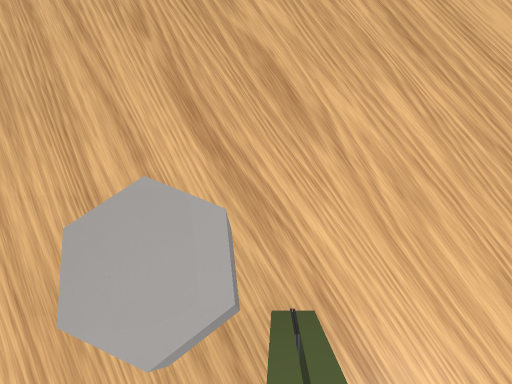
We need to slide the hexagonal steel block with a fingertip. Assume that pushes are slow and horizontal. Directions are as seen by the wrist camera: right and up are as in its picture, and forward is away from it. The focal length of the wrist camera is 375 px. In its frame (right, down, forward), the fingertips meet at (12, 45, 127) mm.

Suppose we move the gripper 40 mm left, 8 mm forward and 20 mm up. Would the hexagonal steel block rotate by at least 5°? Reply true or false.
true

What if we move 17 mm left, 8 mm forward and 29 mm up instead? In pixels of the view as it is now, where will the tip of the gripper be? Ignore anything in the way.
(242, 237)
